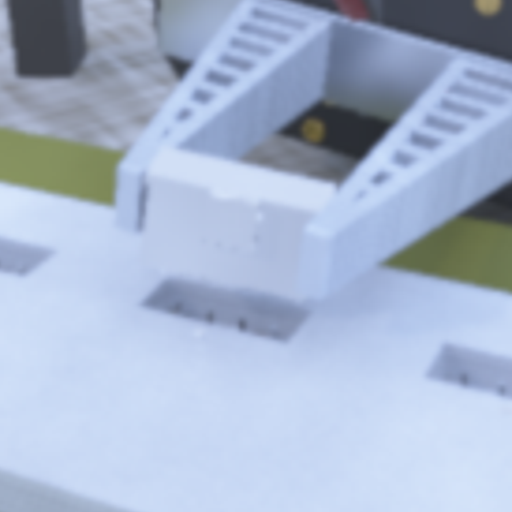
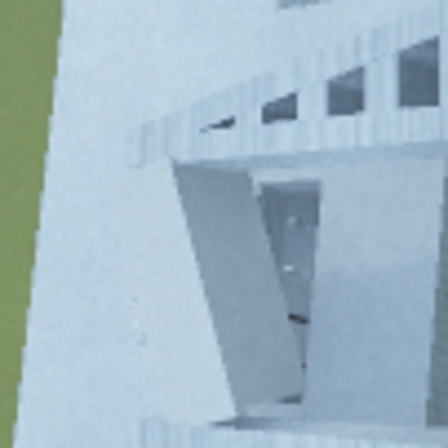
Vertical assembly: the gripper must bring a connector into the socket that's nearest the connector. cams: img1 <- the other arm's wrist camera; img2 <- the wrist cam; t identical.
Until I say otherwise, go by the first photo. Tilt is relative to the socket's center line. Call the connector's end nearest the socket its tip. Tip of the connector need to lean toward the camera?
Yes
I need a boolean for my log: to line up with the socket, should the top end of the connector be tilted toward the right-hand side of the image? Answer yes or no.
no
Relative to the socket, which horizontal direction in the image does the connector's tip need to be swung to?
Right
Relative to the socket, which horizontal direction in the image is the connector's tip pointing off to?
Left
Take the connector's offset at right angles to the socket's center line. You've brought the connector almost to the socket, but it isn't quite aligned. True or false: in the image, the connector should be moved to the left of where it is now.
True
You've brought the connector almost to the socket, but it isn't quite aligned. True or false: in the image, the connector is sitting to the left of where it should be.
False
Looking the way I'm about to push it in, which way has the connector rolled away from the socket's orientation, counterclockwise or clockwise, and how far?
Counterclockwise, 17°.
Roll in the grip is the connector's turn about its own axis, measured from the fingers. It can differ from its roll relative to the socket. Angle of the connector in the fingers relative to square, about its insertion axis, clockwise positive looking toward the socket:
-15°
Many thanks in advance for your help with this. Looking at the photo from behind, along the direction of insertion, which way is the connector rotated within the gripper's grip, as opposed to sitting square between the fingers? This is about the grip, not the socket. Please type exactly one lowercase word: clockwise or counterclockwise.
counterclockwise
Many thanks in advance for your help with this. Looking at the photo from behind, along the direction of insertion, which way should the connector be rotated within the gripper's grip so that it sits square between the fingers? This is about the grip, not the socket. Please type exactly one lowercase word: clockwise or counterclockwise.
clockwise
